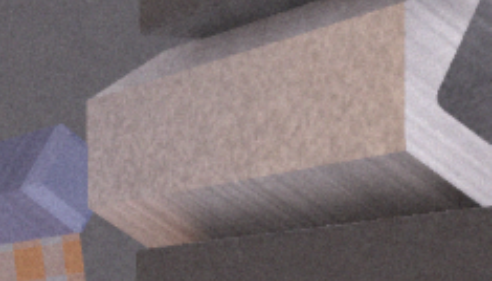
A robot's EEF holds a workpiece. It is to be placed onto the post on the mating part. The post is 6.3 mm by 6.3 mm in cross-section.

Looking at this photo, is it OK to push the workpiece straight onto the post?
Not yet. Twist the workpiece 4° clockwise, as seen from its rear end. Then slide it straight on.
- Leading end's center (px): (163, 156)
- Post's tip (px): (77, 176)
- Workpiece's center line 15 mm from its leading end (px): (333, 118)
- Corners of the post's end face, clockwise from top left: (68, 129), (117, 168), (85, 224), (35, 185)
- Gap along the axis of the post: 10 mm
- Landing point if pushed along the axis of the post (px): (76, 175)
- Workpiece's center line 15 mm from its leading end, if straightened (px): (333, 118)
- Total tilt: 0°
